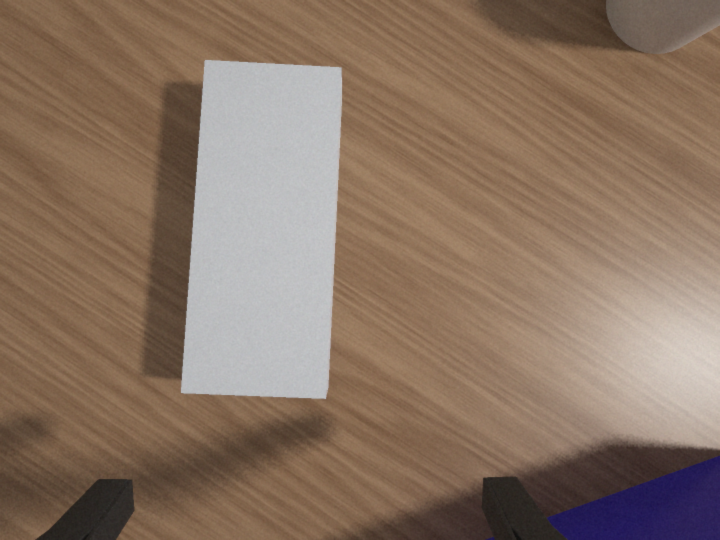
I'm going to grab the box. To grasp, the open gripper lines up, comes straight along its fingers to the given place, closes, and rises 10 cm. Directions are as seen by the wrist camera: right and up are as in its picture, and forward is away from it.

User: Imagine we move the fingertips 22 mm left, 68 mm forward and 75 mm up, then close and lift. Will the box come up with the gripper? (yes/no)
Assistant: yes

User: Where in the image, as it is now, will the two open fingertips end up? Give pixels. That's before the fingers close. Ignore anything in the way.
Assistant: (150, 246) and (392, 248)

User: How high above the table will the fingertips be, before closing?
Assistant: 9 mm

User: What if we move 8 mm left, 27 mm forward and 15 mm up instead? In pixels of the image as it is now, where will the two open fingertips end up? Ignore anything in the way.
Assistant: (143, 418) and (440, 417)
